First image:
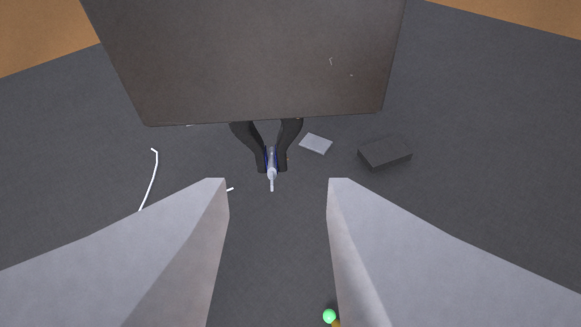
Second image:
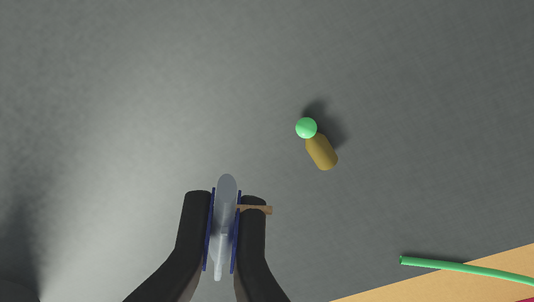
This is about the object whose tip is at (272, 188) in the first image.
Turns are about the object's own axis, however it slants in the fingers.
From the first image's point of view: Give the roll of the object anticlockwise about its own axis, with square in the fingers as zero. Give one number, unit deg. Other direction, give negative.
-5
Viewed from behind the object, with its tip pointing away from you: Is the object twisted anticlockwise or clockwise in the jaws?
anticlockwise
